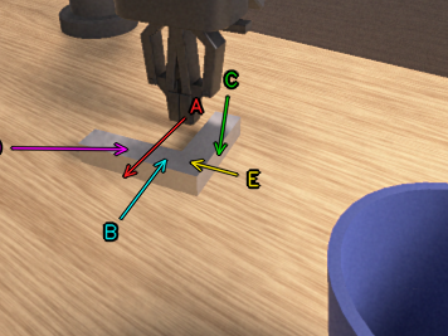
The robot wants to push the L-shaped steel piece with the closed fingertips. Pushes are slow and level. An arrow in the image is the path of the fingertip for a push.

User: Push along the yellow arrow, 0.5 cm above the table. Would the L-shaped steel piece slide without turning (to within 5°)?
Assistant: Yes
